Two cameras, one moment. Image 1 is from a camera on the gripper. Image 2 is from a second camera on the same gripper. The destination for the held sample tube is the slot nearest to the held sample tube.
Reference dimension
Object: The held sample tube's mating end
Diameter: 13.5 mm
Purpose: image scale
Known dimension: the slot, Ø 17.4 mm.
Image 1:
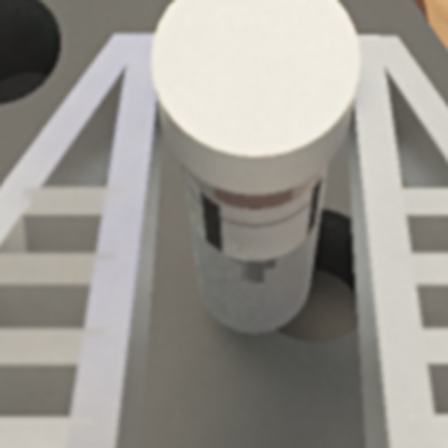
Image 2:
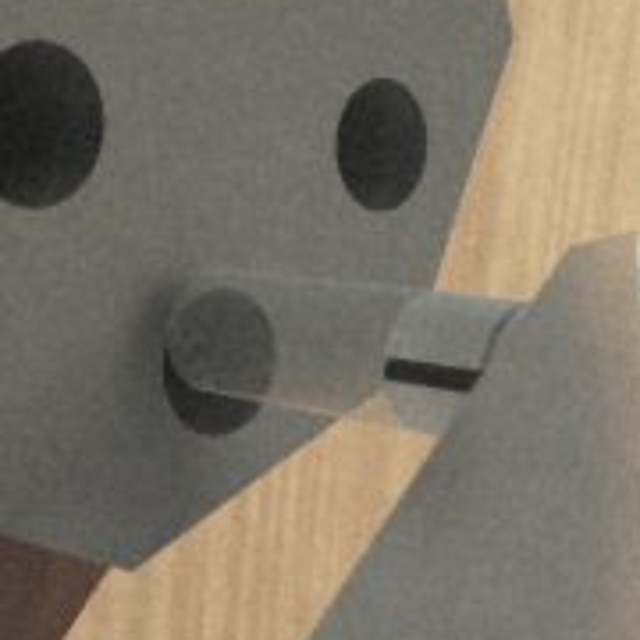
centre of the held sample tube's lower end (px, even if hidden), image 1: (254, 280)
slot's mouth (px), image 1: (315, 273)
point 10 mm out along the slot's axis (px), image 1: (318, 251)
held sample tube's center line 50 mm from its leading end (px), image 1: (255, 136)
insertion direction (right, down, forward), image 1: [-0.05, 0.42, 0.91]
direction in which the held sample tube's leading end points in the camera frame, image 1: [-0.05, 0.42, 0.91]
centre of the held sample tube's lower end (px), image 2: (209, 328)
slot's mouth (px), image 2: (220, 362)
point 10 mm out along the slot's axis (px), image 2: (277, 372)
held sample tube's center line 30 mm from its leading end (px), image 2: (406, 358)
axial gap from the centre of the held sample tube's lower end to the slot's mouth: 5 mm
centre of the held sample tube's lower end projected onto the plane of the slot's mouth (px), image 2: (179, 324)
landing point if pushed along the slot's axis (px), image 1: (254, 291)

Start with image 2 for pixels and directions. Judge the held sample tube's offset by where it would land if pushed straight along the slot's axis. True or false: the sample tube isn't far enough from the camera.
True

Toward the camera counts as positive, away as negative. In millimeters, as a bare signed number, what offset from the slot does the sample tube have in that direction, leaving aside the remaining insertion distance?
7

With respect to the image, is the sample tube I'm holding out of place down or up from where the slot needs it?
up

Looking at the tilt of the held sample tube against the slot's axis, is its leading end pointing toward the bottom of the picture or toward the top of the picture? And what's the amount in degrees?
0°

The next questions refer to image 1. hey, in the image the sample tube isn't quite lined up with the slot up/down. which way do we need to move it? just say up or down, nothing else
up

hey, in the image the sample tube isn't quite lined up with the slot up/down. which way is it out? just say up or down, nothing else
down
